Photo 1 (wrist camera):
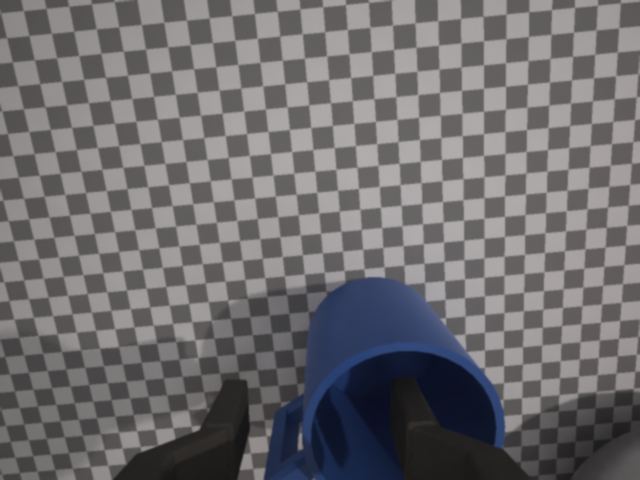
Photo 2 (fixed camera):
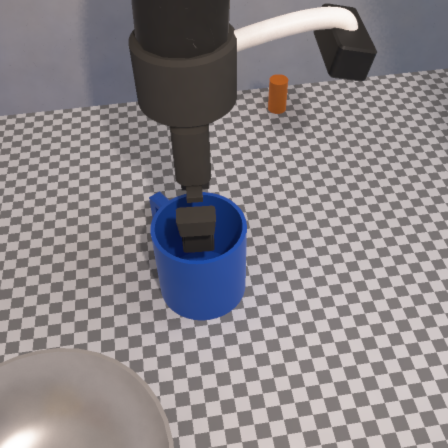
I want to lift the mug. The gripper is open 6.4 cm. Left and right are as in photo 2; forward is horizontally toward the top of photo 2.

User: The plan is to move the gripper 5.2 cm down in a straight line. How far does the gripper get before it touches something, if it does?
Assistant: About 4.0 cm
